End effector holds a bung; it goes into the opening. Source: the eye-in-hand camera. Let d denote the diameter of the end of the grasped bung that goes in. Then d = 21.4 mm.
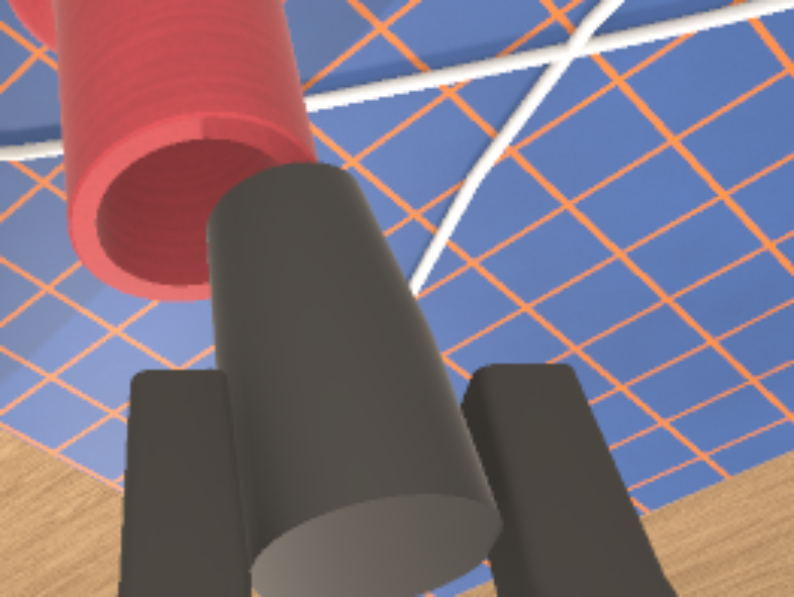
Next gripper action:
Swing the bung's rear end 3° left and 5° towards the camera, pivoting on its leading end. Shift the bung 0.9 cm left. Then guide it straight in.
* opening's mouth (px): (194, 216)
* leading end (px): (283, 218)
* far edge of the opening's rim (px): (207, 282)
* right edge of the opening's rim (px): (294, 194)
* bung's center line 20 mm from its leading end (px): (323, 368)
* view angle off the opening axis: 44°
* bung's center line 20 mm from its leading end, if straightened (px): (311, 360)
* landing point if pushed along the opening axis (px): (280, 200)
